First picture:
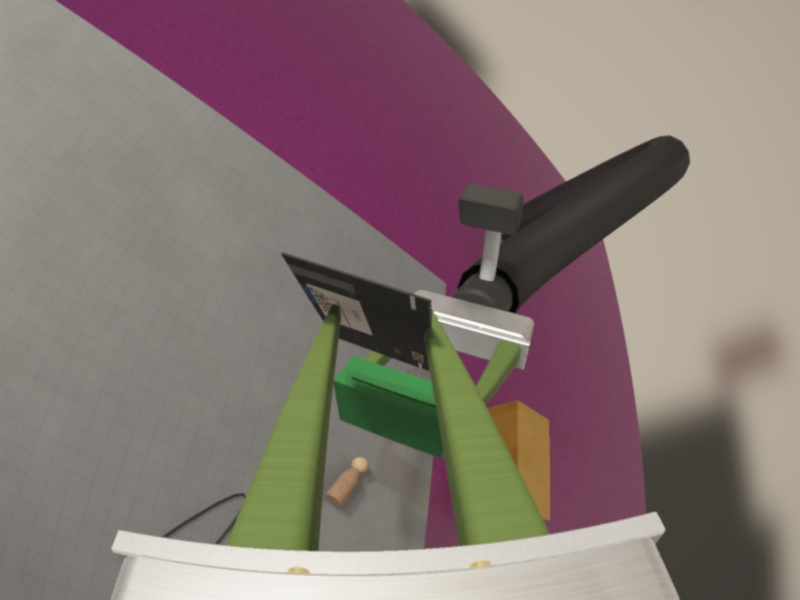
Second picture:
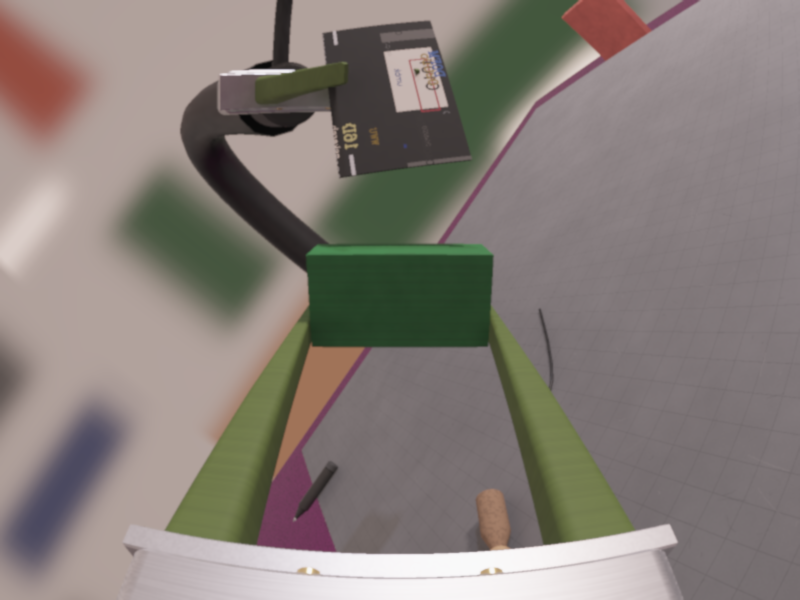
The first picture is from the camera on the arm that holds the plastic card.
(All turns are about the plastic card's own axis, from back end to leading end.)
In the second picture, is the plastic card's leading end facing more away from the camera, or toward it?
toward
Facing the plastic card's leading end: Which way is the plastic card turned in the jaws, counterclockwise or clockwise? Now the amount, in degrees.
counterclockwise, 24°
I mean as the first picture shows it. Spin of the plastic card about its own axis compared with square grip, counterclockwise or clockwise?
clockwise
